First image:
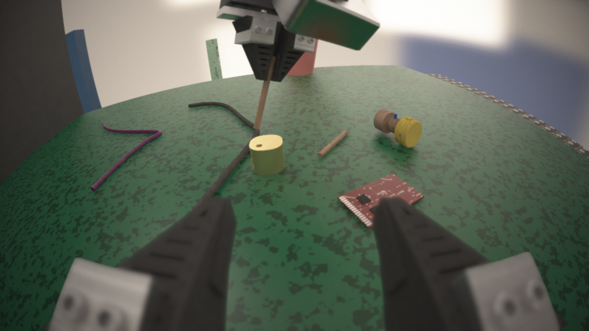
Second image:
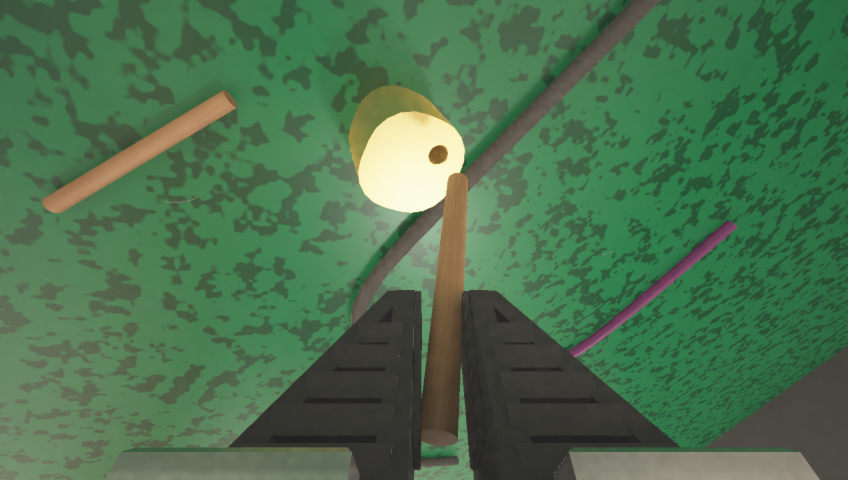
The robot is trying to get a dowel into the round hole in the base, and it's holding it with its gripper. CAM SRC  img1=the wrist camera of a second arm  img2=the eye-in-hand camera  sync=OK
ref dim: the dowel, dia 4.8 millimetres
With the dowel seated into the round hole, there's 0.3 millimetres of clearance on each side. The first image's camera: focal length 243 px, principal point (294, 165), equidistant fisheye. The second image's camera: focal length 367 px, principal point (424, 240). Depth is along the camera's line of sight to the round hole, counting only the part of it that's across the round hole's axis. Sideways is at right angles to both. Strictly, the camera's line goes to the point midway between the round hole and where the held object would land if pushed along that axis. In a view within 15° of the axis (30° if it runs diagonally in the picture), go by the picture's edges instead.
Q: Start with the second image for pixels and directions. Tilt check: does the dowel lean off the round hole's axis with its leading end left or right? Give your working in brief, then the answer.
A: Leading end at (457, 181)
50 mm back along its center line: (441, 385)
If it were straight, that would be at (586, 363)
The difference has a component of 128.5 px left
At about 7.49 px/mm, that's 128.5 / 7.49 = 17.2 mm
Its tail end leans asin(17.2 / 50) = 20° that way, so its leading end points right
Answer: Right
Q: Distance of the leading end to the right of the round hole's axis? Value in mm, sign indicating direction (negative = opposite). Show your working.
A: Leading end at (457, 181), round hole at (438, 155)
Gap along the axis ≈ 15.0 mm
Pushed straight in, it lands at (438, 154)
Its miss has a component of 0.4 px right
Scale that way ≈ 3.82 px/mm
Offset = 0.4 / 3.82 = 0.1 mm
Answer: 0.1
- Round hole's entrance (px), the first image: (259, 145)
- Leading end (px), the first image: (256, 128)
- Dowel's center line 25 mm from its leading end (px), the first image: (263, 96)
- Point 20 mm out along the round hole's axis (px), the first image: (255, 122)
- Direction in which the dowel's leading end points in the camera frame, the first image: [-0.23, 0.93, 0.30]
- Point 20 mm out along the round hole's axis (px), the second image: (465, 192)
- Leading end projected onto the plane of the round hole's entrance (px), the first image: (259, 145)
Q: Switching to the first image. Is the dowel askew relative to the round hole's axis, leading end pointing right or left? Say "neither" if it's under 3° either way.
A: Left
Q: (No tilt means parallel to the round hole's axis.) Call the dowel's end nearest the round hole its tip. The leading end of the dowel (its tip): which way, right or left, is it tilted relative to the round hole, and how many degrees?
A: Left, 19°
